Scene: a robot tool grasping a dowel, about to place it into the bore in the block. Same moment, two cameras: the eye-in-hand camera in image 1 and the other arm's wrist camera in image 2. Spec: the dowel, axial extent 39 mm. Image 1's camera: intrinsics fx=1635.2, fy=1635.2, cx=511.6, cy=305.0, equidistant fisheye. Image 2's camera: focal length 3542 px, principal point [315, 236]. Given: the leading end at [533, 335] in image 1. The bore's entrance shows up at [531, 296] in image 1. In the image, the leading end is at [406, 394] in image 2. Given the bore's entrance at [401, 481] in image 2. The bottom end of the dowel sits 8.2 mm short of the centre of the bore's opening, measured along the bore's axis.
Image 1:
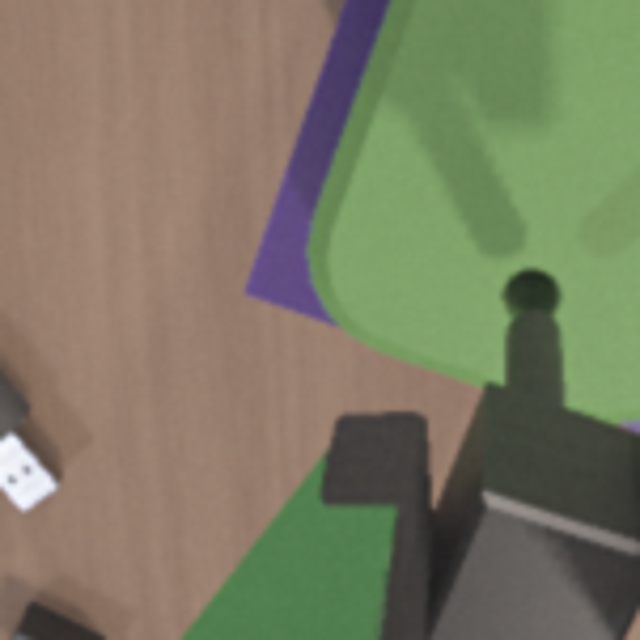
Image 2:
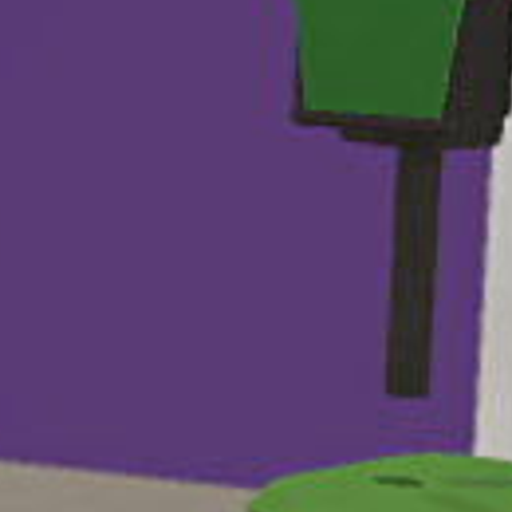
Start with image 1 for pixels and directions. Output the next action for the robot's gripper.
It's lined up and straight, so push it straight in.
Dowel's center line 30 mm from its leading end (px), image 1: [538, 527]
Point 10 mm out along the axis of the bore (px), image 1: [533, 344]
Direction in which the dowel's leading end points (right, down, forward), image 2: [-0.05, 0.99, 0.12]
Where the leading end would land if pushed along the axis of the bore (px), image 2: [401, 481]
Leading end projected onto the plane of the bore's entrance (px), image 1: [532, 297]
